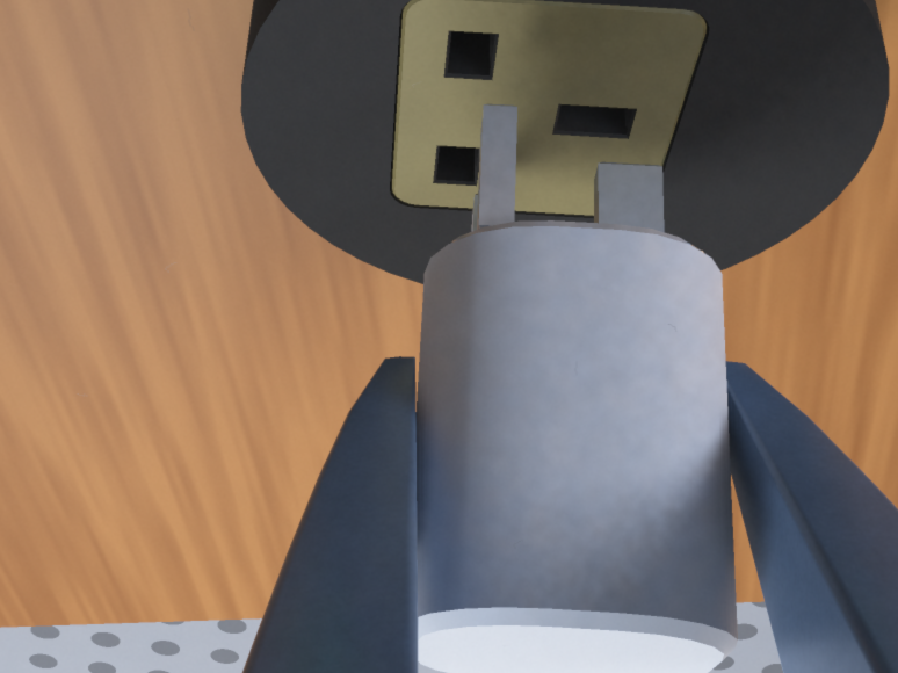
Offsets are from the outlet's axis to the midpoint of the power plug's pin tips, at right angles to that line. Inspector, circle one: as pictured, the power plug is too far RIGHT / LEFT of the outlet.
Right

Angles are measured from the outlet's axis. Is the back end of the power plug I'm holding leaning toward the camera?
No.

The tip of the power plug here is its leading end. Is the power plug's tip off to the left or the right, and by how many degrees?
The right, 2°

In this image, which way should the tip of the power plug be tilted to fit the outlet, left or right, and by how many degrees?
Left, 2 degrees

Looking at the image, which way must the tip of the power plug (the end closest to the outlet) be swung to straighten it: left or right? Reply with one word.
left

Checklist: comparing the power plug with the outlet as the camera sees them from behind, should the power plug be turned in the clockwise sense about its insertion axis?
Yes
